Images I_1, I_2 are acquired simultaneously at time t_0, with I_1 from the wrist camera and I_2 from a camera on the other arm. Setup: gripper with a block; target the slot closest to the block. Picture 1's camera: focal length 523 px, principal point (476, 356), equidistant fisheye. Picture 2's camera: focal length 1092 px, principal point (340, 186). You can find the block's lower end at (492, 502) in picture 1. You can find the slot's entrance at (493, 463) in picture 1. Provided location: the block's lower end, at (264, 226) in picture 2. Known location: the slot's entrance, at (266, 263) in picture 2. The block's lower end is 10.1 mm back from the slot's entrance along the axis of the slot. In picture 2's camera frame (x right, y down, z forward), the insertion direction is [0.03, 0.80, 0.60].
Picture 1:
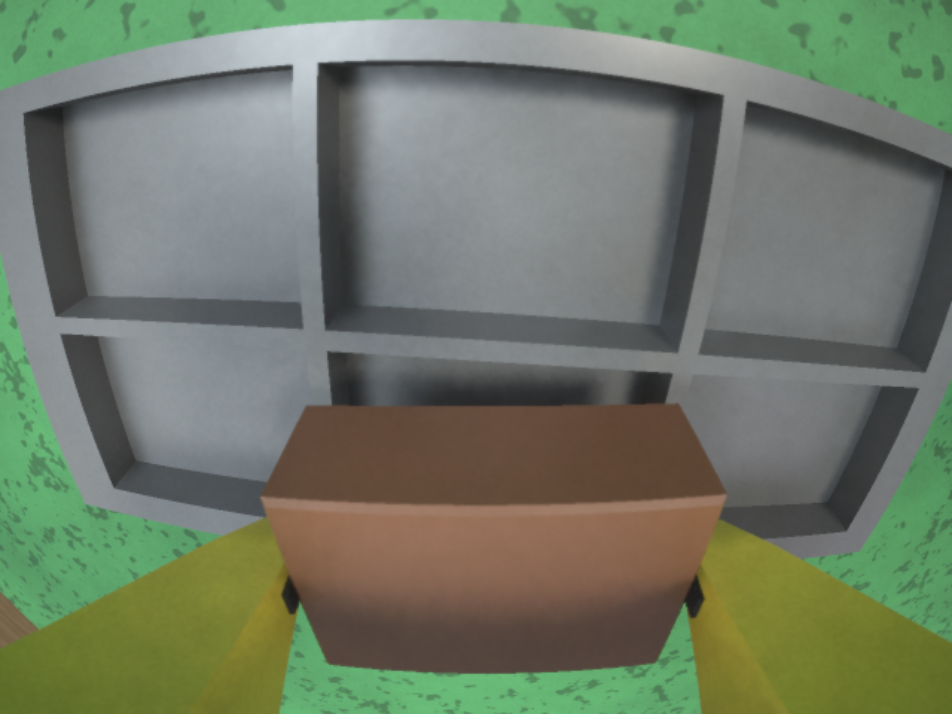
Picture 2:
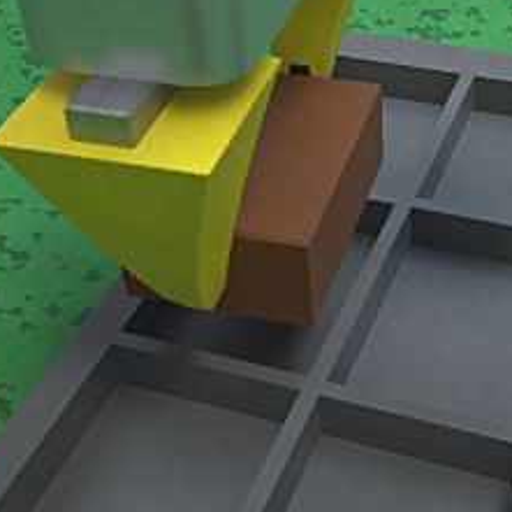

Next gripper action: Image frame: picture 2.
Turn the block 4° clockwise, as seen from its tail end. Then guide it straight in.
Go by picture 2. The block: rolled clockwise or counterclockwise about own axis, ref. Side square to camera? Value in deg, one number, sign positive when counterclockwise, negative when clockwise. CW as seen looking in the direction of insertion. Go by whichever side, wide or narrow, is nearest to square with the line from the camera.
-23
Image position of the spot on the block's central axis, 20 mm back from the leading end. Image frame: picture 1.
(493, 606)
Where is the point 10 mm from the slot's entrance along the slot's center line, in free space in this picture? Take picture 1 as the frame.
(492, 503)
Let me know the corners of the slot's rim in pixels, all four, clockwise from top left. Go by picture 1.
(326, 351), (673, 373), (621, 544), (347, 528)
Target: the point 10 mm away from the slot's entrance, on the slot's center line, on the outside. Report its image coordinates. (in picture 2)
(263, 226)
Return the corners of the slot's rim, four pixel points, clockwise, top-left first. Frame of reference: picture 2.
(234, 173), (395, 203), (307, 376), (120, 331)
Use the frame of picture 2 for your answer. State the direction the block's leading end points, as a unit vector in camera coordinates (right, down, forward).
[0.04, 0.79, 0.61]
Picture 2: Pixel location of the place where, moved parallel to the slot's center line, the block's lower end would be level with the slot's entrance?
(267, 263)
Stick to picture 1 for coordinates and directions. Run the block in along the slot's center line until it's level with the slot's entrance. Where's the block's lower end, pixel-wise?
(493, 462)
